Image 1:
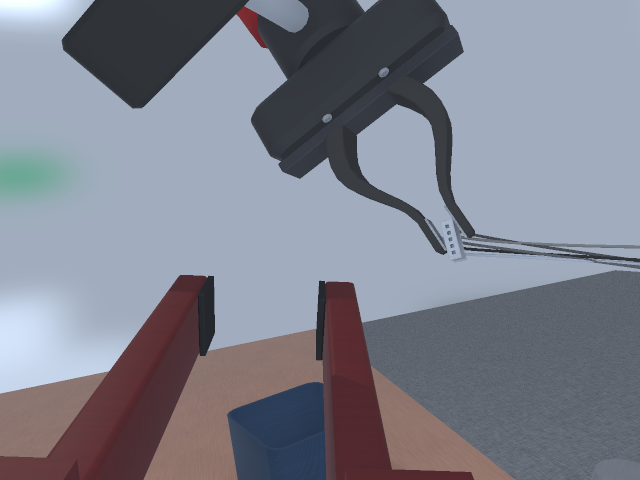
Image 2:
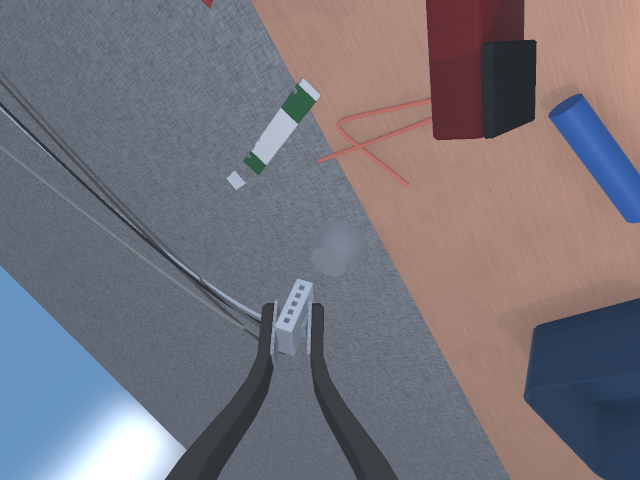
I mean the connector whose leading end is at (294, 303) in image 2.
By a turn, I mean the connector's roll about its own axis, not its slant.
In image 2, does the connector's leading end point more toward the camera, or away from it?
Toward
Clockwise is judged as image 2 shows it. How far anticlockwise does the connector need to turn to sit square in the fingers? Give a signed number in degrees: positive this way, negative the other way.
19
